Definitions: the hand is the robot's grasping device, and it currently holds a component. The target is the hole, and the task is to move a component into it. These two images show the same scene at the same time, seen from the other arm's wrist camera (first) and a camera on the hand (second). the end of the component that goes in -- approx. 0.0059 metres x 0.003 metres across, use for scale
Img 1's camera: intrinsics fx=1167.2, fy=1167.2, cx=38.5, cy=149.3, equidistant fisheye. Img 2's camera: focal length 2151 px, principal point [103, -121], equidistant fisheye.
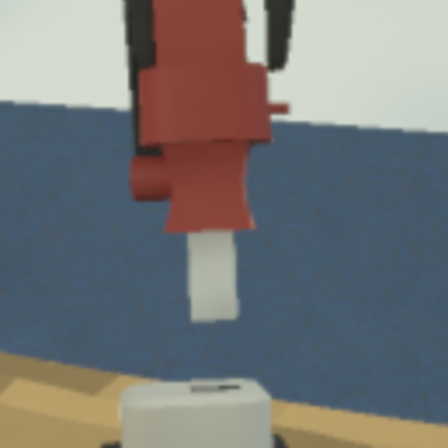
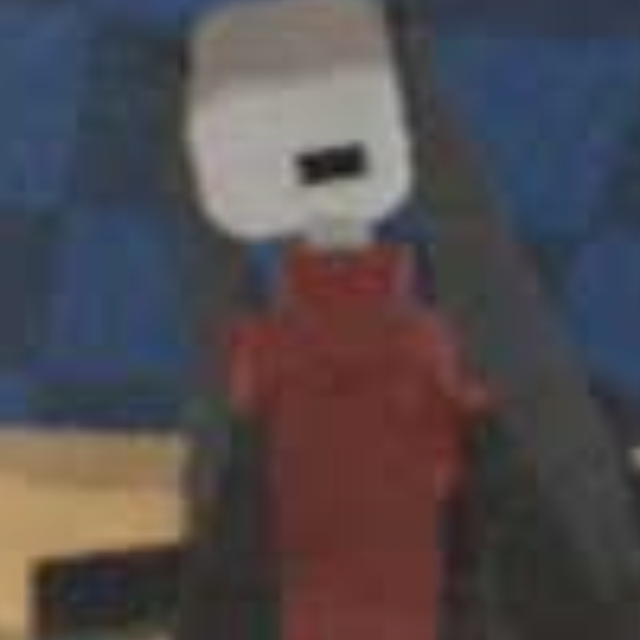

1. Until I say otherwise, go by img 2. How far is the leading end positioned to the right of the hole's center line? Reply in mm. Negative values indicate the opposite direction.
0

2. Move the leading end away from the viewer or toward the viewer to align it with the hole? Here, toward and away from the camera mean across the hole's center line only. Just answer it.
Toward

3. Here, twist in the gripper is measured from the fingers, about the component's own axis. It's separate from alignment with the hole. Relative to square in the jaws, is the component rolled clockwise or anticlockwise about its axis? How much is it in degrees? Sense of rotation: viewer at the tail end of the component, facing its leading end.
Can't tell exactly from this view: somewhere between 6 degrees clockwise and 21 degrees anticlockwise. I'd look again from closer, or from another side.

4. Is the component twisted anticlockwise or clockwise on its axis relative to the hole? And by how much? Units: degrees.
Can't tell exactly from this view: somewhere between 34 degrees clockwise and 6 degrees clockwise. A closer look or another angle would help.
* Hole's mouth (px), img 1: [215, 388]
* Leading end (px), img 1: [214, 319]
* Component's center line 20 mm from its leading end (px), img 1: [208, 166]
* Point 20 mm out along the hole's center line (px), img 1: [210, 237]
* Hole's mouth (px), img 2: [332, 165]
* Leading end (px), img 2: [337, 230]
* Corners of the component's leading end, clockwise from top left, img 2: [304, 216], [370, 215], [369, 243], [304, 244]
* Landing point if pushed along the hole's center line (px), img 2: [334, 179]
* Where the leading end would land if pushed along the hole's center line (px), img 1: [216, 390]
